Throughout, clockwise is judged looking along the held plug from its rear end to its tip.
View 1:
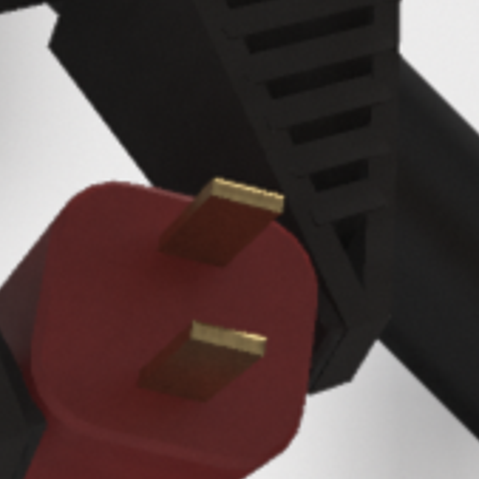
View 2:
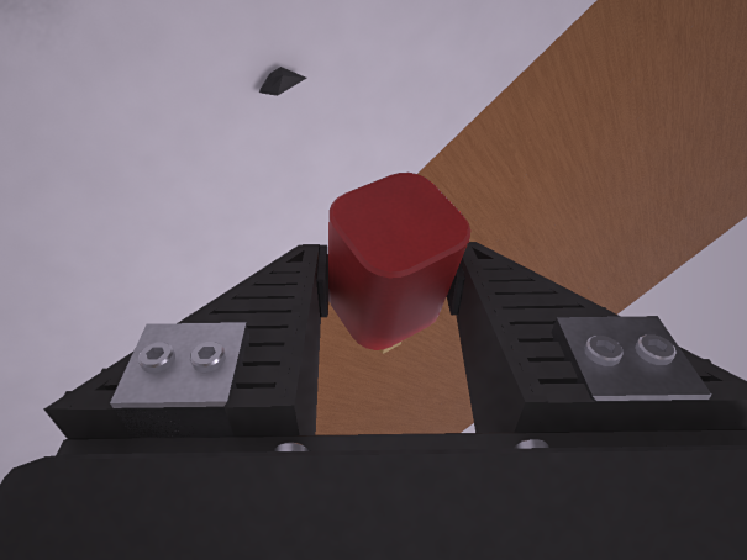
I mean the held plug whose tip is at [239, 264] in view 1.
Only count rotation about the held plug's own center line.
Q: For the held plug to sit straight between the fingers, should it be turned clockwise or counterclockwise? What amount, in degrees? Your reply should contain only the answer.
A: 31 degrees clockwise
